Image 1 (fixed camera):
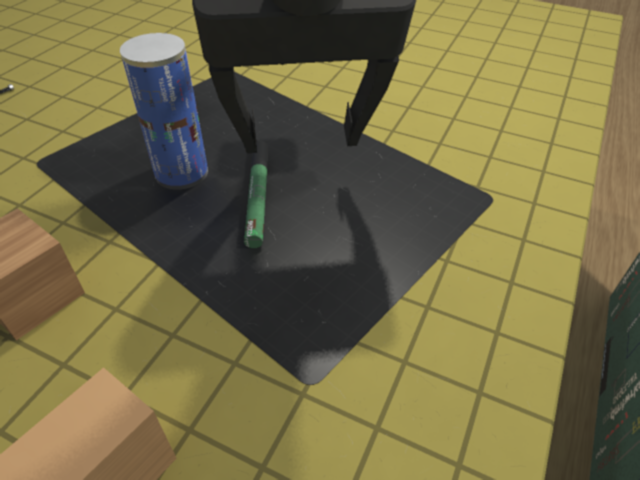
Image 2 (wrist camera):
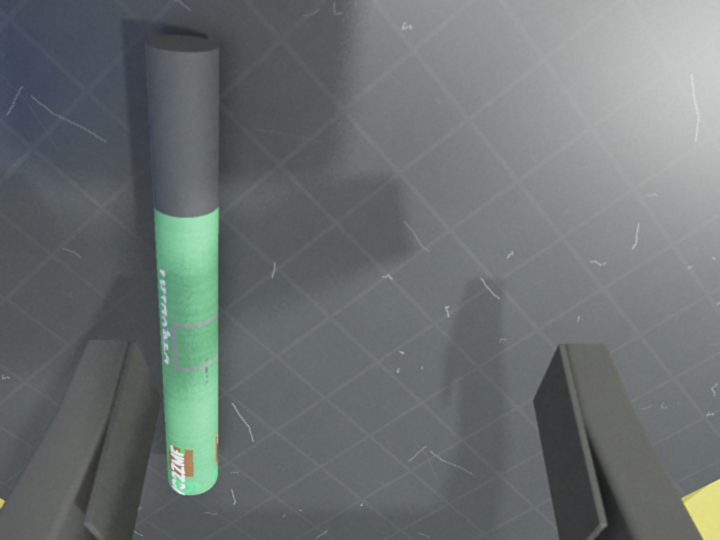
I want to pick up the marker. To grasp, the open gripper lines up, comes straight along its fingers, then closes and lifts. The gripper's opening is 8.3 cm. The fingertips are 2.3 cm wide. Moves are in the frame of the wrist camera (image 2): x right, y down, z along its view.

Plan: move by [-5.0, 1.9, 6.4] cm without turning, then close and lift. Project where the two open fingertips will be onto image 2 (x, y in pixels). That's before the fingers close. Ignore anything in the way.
[51, 400] and [323, 401]

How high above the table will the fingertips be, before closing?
0.8 cm

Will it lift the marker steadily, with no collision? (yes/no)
yes
